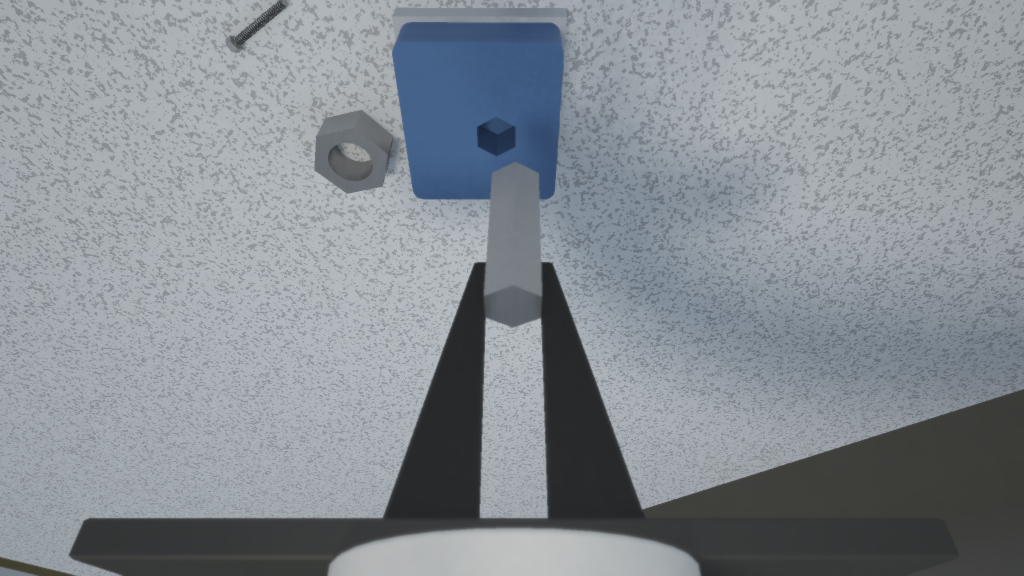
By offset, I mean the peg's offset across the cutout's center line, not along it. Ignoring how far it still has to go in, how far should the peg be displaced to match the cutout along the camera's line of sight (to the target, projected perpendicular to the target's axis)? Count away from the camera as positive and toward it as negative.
+11 mm
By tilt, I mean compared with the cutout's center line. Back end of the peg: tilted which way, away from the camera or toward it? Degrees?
Away from the camera, 3°
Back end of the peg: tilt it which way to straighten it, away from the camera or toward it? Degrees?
Toward the camera, 3°
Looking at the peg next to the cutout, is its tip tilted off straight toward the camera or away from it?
Its tip is tilted off toward the camera.
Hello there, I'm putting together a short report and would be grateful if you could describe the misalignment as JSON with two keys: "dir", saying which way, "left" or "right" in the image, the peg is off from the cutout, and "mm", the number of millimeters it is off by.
{"dir": "right", "mm": 6}
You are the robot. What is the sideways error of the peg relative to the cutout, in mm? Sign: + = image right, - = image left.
+6 mm
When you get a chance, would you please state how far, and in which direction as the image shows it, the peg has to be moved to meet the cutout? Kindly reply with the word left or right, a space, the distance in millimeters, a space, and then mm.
left 6 mm
